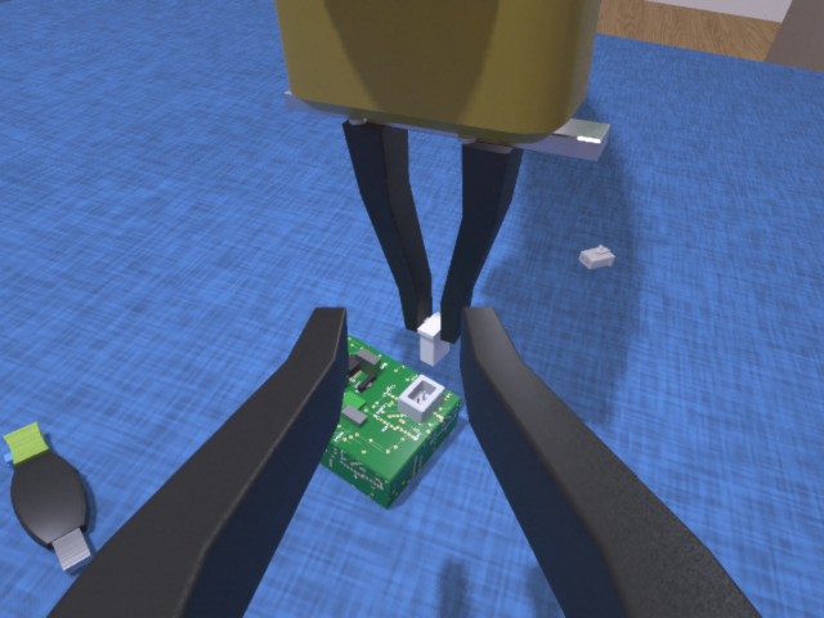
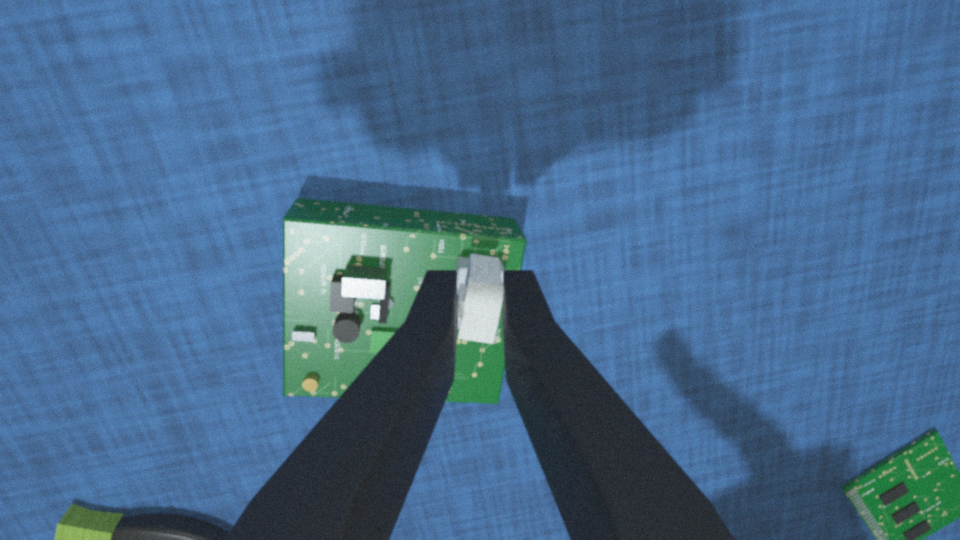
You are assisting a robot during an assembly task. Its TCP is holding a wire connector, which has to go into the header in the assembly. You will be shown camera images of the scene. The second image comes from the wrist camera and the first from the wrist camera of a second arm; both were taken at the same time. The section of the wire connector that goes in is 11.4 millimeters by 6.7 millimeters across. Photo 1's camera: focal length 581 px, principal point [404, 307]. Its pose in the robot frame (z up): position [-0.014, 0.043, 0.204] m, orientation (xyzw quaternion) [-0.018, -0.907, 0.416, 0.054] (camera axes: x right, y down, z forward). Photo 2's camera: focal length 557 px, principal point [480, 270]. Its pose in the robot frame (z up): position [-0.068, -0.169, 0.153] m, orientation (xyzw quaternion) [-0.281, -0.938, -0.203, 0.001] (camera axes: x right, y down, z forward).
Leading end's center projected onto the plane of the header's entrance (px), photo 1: [431, 374]
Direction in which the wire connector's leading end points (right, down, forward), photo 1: [0.02, 0.78, 0.62]

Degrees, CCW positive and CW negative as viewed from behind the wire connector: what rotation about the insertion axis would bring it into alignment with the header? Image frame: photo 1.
2.3°

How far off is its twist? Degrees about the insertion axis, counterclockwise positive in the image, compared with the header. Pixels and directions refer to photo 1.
-2.3

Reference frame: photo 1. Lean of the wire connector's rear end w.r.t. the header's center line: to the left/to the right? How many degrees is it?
6.3° left
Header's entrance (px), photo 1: [422, 392]
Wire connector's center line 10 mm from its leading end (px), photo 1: [435, 336]

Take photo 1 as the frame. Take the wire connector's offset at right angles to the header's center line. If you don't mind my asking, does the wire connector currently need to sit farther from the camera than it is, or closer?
closer

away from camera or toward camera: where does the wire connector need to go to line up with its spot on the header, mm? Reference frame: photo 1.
toward camera, 11 mm
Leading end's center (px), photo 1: [434, 355]
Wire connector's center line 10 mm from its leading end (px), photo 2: [480, 298]
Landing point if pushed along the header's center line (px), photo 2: [475, 260]
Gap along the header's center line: 11 mm
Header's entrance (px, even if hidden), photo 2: [478, 300]

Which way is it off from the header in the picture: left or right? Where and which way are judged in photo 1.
Right

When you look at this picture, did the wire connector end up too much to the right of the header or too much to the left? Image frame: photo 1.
right
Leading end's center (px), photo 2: [480, 278]
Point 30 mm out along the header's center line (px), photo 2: [495, 364]

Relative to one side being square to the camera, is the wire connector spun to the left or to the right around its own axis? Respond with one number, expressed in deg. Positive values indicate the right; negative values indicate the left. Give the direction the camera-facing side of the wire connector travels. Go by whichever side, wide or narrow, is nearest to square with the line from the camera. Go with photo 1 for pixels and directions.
-34.5
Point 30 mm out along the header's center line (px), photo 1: [430, 338]

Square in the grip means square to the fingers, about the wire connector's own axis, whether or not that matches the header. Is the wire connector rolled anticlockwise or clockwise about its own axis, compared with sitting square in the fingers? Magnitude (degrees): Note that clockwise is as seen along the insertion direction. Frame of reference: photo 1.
9.9° clockwise
